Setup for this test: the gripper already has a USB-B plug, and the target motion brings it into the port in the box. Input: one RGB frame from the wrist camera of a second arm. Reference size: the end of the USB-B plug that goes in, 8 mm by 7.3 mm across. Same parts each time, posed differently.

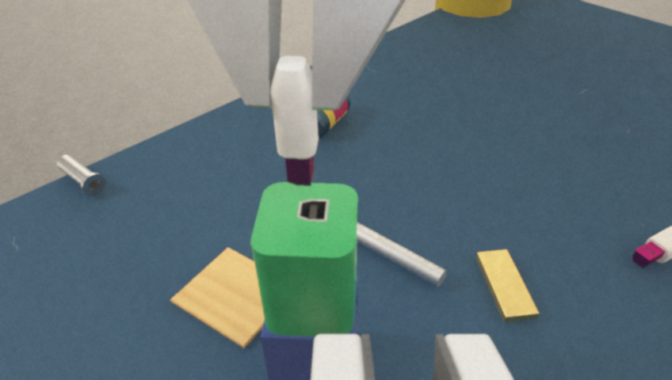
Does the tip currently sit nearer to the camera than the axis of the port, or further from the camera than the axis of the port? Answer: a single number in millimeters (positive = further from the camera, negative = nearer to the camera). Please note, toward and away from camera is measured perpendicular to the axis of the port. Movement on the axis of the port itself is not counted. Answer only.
1.2
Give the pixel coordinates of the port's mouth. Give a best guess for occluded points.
(313, 209)

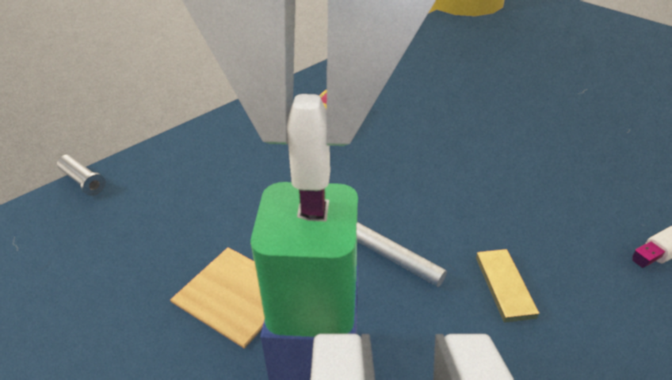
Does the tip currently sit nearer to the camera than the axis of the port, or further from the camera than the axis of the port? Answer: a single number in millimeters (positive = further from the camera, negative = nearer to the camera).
0.0
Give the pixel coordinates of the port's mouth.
(313, 209)

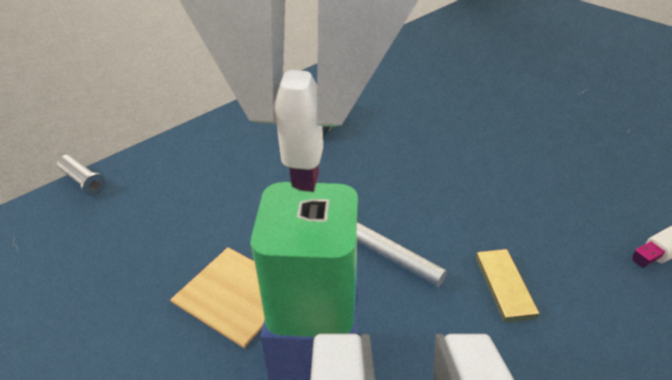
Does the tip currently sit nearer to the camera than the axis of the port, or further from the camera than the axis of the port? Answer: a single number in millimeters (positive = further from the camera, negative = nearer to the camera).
1.0
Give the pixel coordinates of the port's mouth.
(313, 209)

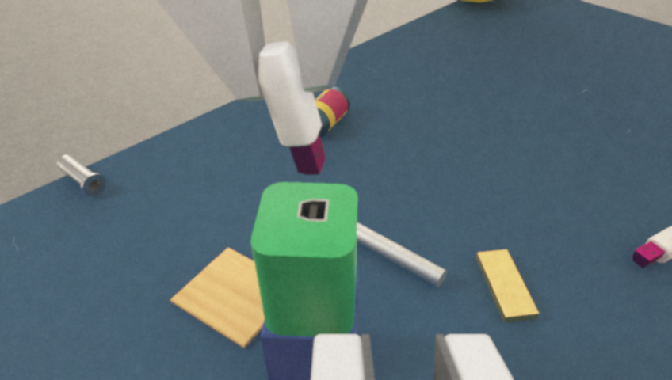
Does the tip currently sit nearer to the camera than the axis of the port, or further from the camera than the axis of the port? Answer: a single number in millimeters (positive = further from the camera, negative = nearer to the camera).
1.5
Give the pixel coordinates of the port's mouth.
(313, 209)

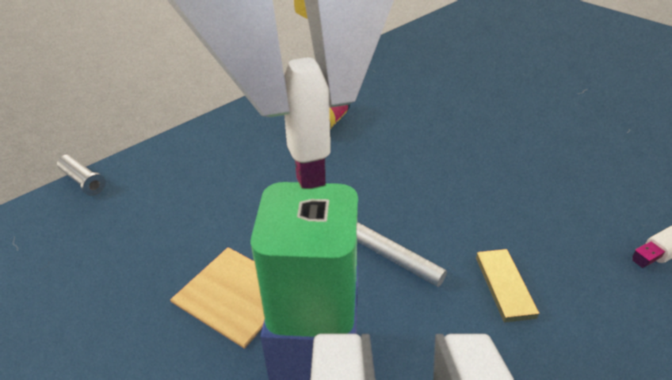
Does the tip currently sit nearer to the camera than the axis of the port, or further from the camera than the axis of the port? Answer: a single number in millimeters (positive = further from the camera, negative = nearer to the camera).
0.1
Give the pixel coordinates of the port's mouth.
(313, 209)

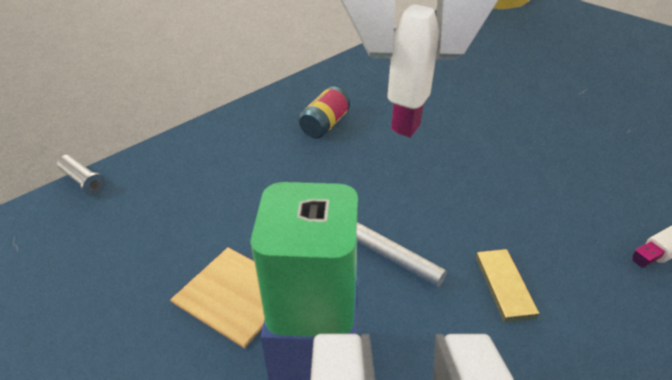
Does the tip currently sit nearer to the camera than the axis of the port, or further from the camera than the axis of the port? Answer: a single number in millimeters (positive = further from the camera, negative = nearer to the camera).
18.0
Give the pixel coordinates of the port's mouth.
(313, 209)

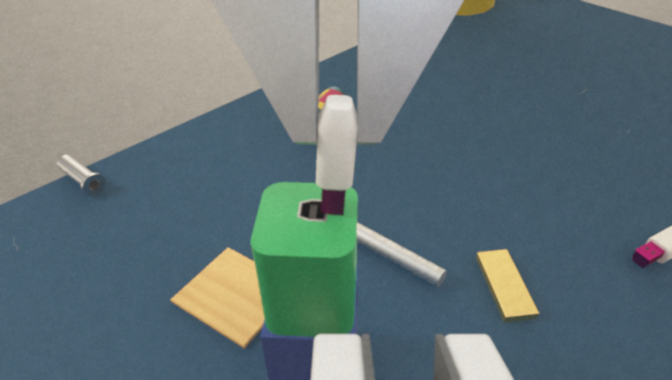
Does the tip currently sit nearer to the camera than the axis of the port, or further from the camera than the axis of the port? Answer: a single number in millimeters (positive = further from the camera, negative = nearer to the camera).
0.6
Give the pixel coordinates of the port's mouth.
(313, 209)

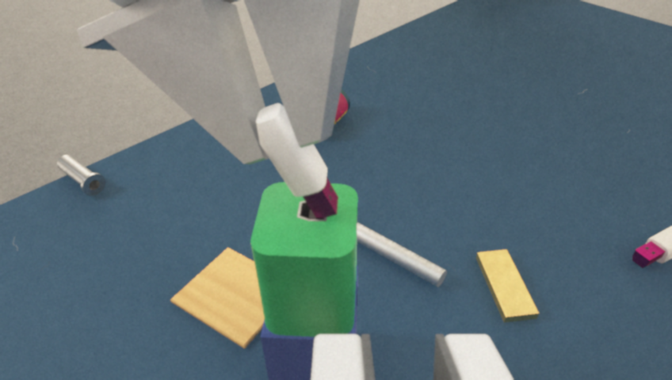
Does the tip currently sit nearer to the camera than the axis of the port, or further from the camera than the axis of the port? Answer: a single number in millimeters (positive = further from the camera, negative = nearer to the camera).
-1.5
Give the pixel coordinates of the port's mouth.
(313, 209)
